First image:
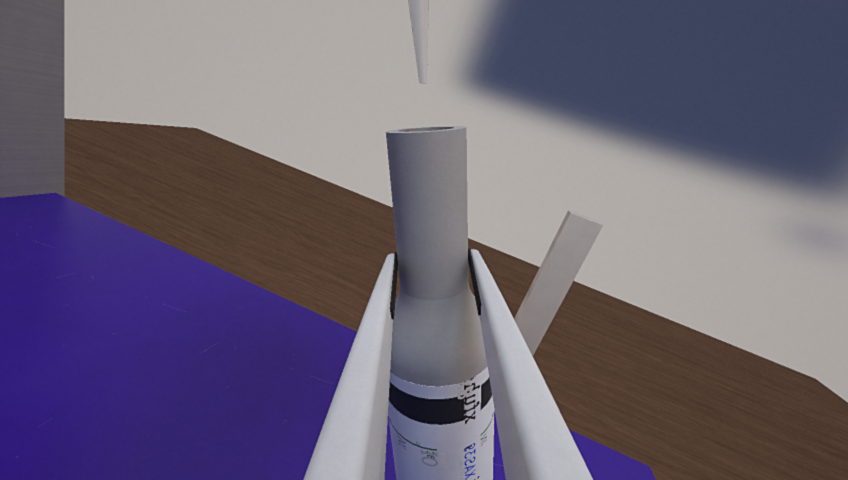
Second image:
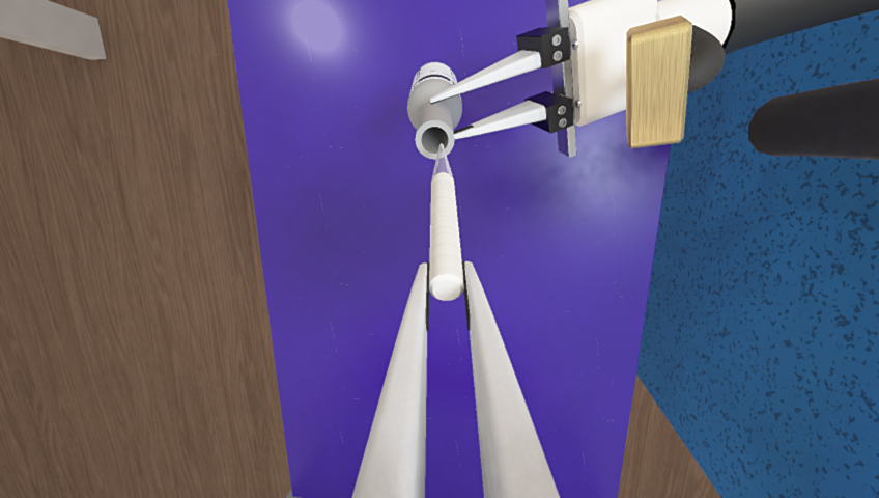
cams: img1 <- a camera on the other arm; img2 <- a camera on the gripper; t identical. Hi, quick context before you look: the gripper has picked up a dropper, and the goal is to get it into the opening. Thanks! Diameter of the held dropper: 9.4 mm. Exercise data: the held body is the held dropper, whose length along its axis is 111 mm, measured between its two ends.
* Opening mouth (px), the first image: (425, 129)
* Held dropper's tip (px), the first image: (422, 83)
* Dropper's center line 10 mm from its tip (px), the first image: (420, 36)
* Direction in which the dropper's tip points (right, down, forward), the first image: [0.06, 0.93, 0.36]
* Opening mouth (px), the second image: (434, 140)
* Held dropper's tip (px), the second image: (441, 145)
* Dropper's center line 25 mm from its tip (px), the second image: (441, 164)
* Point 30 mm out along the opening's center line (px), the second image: (434, 161)
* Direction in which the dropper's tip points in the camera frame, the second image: [-0.01, -0.58, 0.82]
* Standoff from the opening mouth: 10.9 mm
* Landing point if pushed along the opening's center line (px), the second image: (441, 138)
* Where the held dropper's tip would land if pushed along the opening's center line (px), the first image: (425, 130)
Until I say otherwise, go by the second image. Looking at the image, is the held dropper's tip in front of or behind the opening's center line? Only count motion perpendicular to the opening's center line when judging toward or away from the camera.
In front
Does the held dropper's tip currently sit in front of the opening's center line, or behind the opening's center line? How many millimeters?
In front, 0.8 mm
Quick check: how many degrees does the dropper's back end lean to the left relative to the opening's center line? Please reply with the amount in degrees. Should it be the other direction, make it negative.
0.0
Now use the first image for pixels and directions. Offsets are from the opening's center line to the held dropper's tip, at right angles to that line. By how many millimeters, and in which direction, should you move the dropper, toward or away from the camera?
3.5 mm away from the camera
